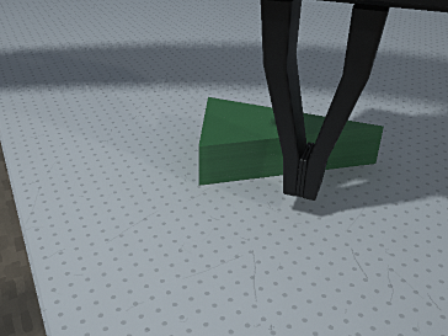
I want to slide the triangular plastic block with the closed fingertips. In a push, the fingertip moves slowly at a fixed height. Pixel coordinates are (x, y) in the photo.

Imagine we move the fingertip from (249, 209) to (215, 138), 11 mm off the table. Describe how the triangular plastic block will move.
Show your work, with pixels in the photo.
In the photo, it goes mostly up.
The center of mass is at (261, 140). Projected to the push's height, it's at (261, 145).
The push's line passes left of the center of mass.
Pushing up, left of the center of mass, turns it clockwise.
Answer: It slides, and turns clockwise by about 45° (seen from above).
